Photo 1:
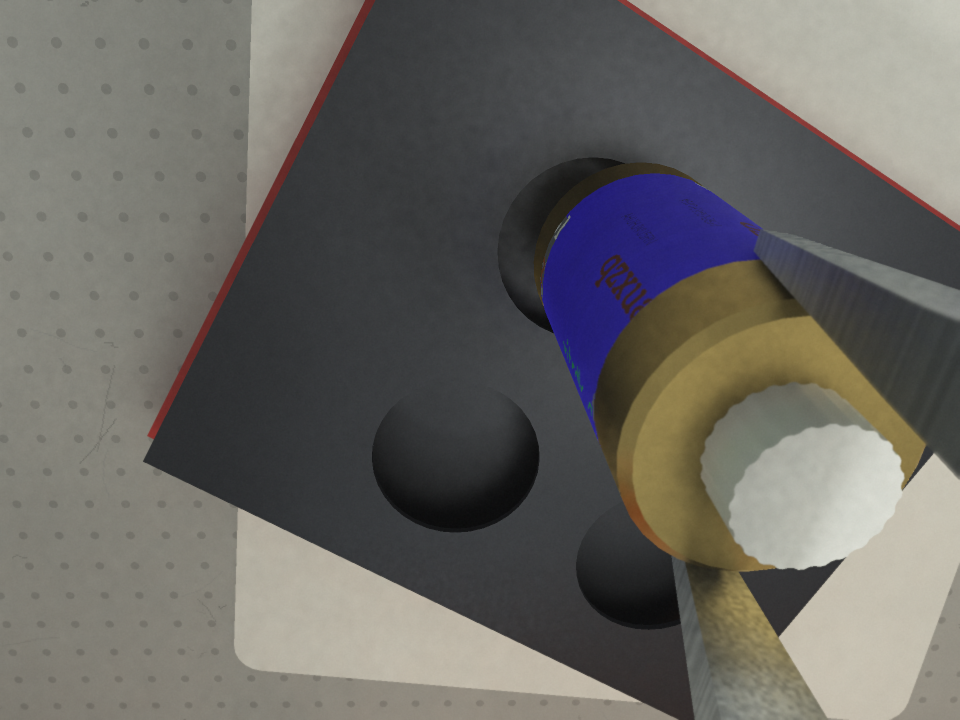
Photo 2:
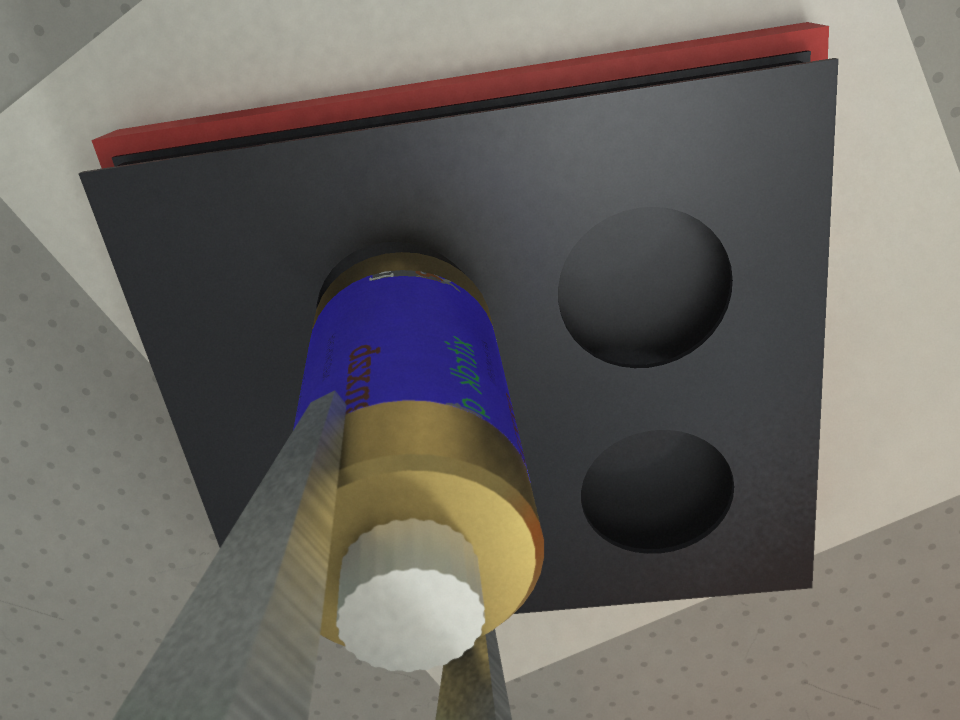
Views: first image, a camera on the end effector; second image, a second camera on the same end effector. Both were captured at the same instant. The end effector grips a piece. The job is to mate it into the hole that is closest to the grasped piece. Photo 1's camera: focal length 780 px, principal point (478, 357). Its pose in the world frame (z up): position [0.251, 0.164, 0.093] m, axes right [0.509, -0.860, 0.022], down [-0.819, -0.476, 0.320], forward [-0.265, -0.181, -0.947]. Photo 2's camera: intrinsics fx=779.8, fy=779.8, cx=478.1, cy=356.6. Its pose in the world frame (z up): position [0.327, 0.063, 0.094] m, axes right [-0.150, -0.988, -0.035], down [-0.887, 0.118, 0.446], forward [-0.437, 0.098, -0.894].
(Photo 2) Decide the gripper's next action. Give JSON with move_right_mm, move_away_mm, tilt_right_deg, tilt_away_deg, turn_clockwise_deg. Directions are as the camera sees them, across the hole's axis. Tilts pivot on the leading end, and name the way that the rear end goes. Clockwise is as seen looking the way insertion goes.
{"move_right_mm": -2.0, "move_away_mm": 7.2, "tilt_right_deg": -8, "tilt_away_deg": -1, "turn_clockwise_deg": 0}
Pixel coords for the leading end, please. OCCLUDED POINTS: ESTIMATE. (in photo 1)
(628, 257)
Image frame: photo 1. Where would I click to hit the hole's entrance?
(588, 251)
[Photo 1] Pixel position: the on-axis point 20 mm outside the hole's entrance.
(600, 265)
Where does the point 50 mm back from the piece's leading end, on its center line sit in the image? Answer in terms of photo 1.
(690, 337)
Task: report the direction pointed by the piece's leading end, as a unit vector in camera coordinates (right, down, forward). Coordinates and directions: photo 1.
[-0.08, -0.44, 0.89]
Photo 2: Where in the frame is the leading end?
(403, 331)
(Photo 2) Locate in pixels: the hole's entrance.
(399, 322)
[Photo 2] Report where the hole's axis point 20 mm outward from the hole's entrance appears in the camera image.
(390, 350)
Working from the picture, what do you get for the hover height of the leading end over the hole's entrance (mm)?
21 mm
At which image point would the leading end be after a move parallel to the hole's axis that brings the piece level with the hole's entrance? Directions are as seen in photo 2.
(411, 304)
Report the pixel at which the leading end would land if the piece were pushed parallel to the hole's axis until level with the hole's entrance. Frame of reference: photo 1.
(613, 243)
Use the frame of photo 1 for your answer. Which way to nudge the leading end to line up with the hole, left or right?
left
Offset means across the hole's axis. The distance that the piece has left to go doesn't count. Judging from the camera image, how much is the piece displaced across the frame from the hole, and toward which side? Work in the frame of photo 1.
7 mm toward the right
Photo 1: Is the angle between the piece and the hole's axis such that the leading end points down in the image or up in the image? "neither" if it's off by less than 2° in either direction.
up
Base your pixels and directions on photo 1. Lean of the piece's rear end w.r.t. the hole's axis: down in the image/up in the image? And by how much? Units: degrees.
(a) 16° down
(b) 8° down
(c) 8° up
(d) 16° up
b
